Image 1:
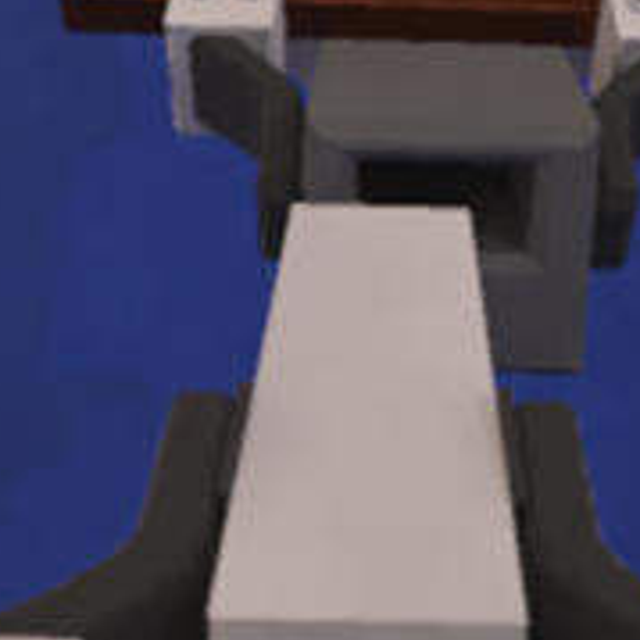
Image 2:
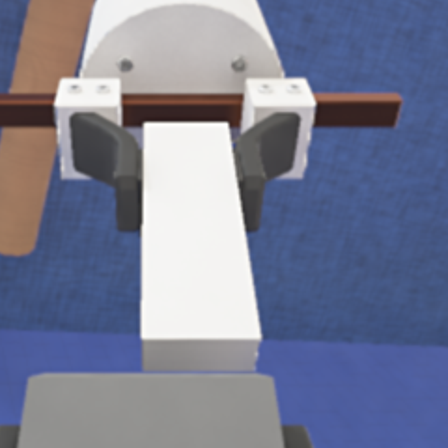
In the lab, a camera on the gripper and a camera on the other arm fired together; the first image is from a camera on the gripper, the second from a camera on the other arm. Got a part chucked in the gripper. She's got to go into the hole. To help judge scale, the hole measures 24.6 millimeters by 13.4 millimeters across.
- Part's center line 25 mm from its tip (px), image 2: [193, 262]
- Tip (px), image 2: [199, 355]
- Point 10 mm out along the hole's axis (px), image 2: [154, 357]
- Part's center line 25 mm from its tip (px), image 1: [376, 346]
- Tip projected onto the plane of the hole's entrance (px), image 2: [202, 405]
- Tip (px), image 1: [379, 246]
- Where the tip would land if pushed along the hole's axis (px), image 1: [380, 213]
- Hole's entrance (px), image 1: [444, 212]
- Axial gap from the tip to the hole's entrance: 11 mm
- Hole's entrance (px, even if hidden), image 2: [155, 404]
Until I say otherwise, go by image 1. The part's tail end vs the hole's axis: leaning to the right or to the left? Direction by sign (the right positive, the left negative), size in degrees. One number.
0
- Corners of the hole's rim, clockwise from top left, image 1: [355, 163], [537, 169], [531, 260], [352, 255]
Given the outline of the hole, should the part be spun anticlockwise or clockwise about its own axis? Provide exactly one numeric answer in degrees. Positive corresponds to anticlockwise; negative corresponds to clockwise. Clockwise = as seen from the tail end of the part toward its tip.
0
